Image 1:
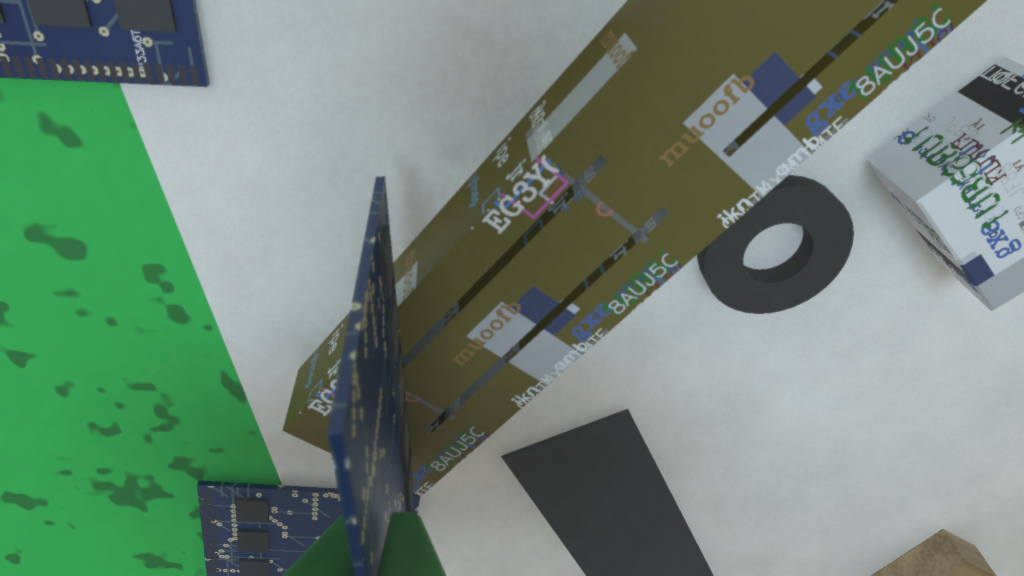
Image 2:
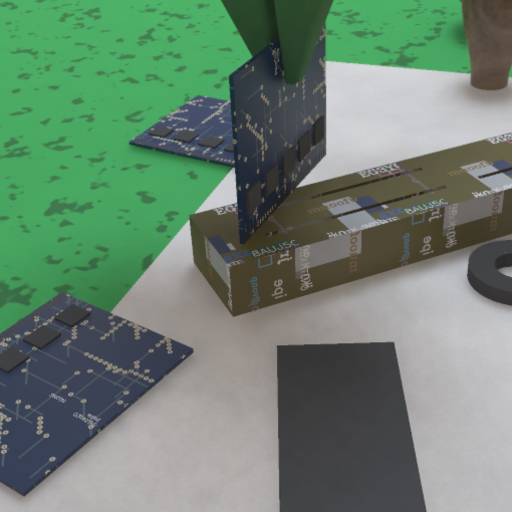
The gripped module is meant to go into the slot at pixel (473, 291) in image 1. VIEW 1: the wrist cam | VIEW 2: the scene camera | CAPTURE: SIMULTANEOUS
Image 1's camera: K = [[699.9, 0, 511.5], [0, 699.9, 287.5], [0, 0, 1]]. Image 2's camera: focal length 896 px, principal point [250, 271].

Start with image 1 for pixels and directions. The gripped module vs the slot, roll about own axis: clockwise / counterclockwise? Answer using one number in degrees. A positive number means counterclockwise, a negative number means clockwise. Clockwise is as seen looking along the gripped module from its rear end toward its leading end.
40

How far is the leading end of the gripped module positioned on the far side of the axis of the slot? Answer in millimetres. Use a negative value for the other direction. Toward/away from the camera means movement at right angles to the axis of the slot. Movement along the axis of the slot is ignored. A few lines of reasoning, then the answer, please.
Image 1: leading end at [396, 338], slot at [473, 291]
Image 2: leading end at [286, 196], slot at [337, 190]
Let g be the gap along the axis, d the offset away from image 1's camera, and s the offset to the right in image 1
s ≈ -15.0 mm
In image 1 it looks 8.6 mm out along the axis: 0.58 g + 0.81 d + 0.08 s = 8.6
In image 2 it looks -1.9 mm out along the axis: 0.88 g - 0.43 d - 0.21 s = -1.9
Solving: g = 0.1 mm, d = 12.0 mm
Final answer: 12.0

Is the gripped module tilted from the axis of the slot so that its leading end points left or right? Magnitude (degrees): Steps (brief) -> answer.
Leading end at [396, 338]
50 mm back along its center line: [375, 554]
If it were straight, that would be at [375, 554]
The difference has a component of 0.0 px right
At about 6.98 px/mm, that's 0.0 / 6.98 = 0.0 mm
Its rear end leans asin(0.0 / 50) = 0° that way
Final answer: 0°
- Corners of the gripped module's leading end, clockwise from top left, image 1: [376, 183], [386, 183], [411, 454], [404, 455]
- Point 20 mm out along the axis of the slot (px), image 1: [476, 358]
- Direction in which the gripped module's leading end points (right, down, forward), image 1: [-0.07, -0.57, 0.82]
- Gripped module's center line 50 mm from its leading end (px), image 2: [282, 66]
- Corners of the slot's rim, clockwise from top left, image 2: [248, 212], [417, 168], [420, 170], [250, 214]
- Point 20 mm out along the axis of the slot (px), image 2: [337, 141]
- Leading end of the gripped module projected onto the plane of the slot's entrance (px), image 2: [286, 196]
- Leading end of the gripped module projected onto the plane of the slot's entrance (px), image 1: [396, 337]
